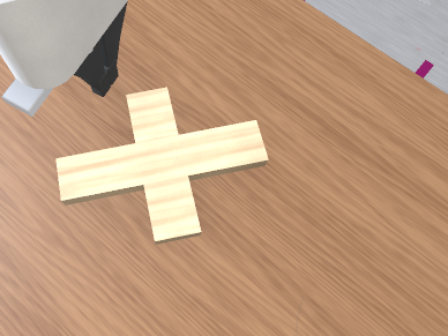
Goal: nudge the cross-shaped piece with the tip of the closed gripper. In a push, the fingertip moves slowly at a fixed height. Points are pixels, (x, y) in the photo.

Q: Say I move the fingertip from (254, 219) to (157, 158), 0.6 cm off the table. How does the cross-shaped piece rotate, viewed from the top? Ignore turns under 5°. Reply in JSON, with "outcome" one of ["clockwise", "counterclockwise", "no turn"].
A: {"outcome": "no turn"}
